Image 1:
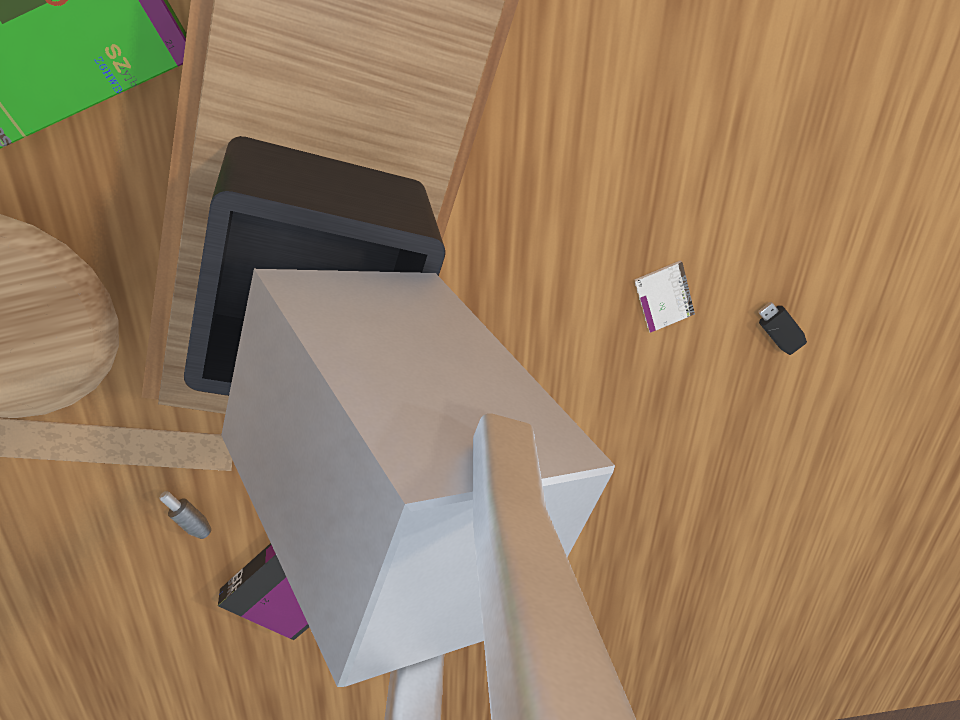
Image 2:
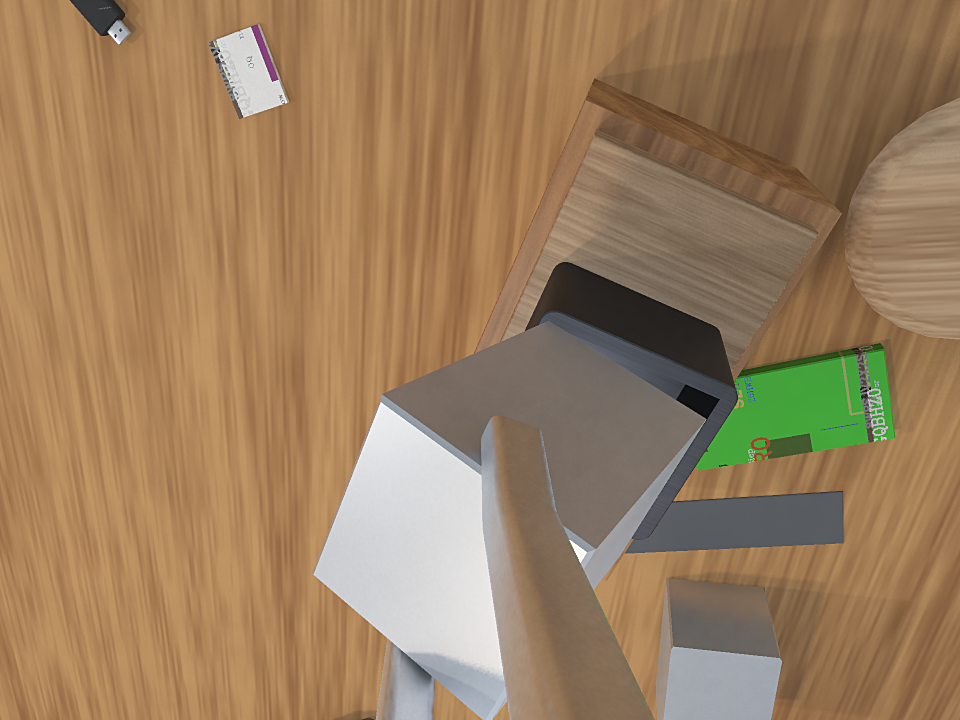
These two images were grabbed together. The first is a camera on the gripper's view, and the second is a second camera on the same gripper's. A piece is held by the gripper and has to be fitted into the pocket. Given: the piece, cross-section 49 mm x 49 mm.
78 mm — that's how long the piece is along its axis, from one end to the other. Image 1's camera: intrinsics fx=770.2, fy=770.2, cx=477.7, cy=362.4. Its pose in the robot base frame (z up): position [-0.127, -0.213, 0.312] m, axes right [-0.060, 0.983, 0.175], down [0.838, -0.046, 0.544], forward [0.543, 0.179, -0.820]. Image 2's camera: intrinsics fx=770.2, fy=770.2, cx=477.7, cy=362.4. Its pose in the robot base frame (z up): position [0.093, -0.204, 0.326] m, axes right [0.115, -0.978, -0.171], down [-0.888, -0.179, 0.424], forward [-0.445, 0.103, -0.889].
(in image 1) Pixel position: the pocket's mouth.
(312, 317)
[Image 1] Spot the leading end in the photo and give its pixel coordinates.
(328, 351)
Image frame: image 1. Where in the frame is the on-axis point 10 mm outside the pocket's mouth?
(312, 337)
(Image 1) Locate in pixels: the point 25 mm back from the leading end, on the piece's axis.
(368, 410)
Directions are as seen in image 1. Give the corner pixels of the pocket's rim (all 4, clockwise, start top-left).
(230, 210), (427, 254), (380, 406), (202, 378)
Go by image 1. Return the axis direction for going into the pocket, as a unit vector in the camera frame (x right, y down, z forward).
[-0.18, -0.54, 0.82]
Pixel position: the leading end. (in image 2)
(586, 438)
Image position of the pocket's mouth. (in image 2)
(598, 432)
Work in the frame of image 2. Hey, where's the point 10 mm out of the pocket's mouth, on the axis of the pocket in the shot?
(597, 450)
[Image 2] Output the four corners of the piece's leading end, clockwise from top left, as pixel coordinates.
(551, 324), (702, 419), (619, 550), (487, 455)
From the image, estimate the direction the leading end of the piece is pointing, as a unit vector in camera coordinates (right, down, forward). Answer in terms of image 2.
[0.50, -0.23, 0.84]
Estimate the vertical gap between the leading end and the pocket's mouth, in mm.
11 mm
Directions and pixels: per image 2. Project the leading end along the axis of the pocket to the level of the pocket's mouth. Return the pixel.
(587, 419)
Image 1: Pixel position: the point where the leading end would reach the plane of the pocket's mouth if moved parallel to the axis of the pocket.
(327, 329)
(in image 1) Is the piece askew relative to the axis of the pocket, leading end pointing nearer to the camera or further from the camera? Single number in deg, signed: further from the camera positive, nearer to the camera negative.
-6
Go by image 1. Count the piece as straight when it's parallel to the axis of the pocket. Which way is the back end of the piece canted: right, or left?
It's canted right.
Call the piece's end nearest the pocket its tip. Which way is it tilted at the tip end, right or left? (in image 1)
left
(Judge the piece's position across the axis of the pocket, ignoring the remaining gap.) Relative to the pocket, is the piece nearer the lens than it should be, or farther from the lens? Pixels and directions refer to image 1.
Farther
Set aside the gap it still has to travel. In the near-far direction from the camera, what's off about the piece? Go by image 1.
It's too far from the camera.
